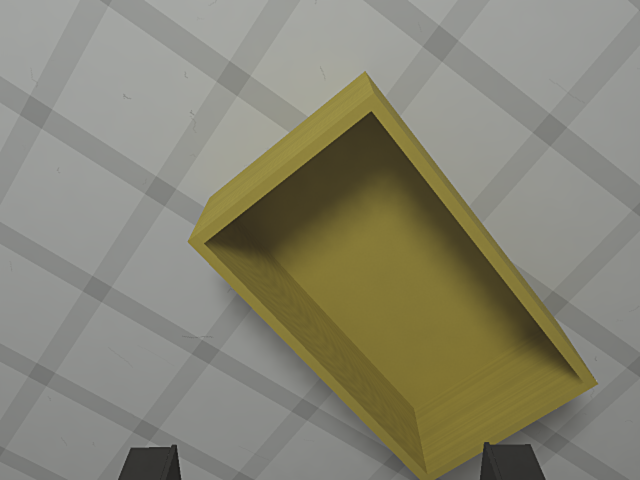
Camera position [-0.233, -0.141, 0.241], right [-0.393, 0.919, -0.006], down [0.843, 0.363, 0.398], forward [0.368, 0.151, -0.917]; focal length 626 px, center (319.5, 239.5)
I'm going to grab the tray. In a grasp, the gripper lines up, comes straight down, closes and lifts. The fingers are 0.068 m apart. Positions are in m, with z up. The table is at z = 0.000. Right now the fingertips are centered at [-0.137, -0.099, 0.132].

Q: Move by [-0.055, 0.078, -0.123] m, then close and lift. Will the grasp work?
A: No.

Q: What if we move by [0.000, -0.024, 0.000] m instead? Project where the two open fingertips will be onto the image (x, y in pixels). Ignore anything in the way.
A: [75, 437] and [383, 434]

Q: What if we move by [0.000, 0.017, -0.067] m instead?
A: [273, 337] and [479, 335]

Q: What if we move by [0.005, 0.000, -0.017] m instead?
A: [188, 436] and [455, 434]
